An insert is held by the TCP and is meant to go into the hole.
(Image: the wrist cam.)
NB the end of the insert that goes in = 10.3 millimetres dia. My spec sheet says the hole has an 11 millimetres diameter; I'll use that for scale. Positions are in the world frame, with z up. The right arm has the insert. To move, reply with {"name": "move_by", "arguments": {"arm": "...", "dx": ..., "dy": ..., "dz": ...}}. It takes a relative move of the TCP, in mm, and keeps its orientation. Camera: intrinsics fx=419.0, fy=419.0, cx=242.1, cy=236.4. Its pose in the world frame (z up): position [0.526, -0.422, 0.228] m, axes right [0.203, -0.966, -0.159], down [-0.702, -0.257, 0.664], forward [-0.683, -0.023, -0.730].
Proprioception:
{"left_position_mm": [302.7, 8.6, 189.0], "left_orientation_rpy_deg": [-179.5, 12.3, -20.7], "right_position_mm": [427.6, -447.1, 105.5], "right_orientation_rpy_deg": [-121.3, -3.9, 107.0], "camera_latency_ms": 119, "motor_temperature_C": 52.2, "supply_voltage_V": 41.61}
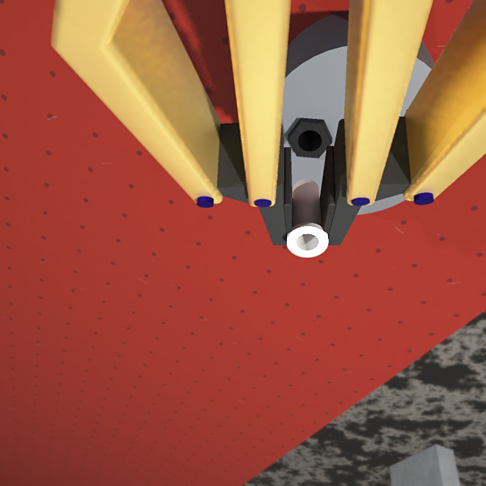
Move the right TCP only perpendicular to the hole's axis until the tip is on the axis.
{"name": "move_by", "arguments": {"arm": "right", "dx": 0.7, "dy": 0.2, "dz": 0.0}}
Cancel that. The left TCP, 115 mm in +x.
{"name": "move_by", "arguments": {"arm": "left", "dx": 115.0, "dy": 0.0, "dz": 0.0}}
